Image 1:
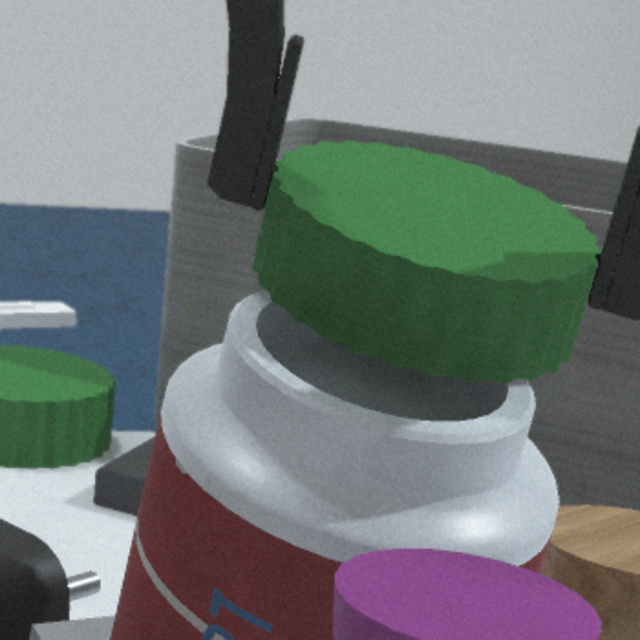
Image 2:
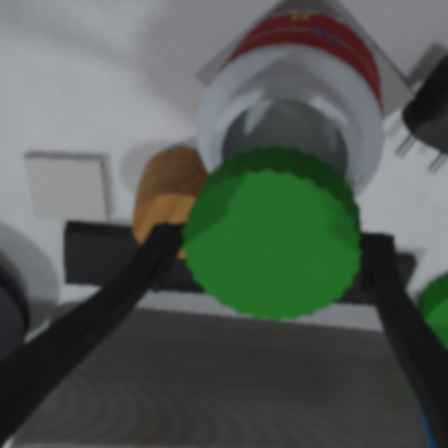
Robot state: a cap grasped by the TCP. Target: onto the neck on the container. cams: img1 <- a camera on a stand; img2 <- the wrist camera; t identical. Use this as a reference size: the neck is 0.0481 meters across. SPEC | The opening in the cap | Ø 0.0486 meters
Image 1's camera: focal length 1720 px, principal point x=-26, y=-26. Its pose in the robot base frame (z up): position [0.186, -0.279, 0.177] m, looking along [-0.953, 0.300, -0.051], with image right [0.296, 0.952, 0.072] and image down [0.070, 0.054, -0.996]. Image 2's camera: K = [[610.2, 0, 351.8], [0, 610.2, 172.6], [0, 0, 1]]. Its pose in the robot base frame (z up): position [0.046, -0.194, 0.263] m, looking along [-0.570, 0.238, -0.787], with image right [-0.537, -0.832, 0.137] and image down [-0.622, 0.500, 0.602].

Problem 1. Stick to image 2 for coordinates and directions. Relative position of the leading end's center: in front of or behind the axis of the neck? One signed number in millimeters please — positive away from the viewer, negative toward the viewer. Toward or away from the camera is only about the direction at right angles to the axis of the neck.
22
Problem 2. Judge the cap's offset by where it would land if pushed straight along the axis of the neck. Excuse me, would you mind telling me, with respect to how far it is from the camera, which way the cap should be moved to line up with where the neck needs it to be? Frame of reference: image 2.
Nearer the camera
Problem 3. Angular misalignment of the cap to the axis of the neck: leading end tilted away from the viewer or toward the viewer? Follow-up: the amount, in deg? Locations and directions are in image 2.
0.0°
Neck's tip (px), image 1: x=380, y=353
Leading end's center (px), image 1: x=409, y=299
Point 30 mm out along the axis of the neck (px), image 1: x=426, y=177
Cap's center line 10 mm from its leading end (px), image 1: x=424, y=245
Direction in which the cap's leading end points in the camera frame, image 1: [-0.17, 0.95, 0.27]
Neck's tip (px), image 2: x=284, y=159
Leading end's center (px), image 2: x=278, y=220
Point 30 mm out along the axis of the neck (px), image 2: x=271, y=207
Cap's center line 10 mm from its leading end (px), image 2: x=274, y=237
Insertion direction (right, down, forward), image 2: [0.02, -0.44, 0.90]
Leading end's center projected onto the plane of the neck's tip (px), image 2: x=279, y=219
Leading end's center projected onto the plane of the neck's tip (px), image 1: x=408, y=303
